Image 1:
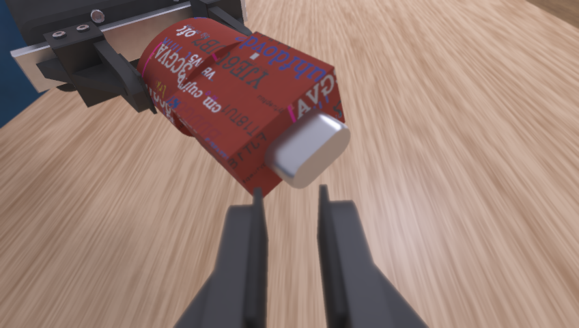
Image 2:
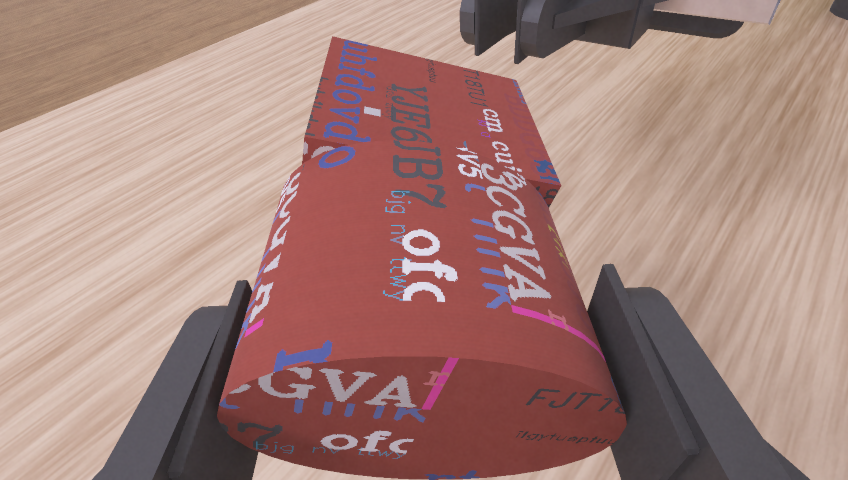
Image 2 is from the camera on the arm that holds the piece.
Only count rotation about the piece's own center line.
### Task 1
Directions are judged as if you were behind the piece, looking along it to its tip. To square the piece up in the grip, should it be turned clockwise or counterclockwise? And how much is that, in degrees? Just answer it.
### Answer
counterclockwise, 16 degrees
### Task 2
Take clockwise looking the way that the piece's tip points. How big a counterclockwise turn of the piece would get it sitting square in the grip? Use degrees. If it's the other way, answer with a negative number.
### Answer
+16
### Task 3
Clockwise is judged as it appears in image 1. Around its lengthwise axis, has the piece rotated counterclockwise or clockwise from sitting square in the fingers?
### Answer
counterclockwise
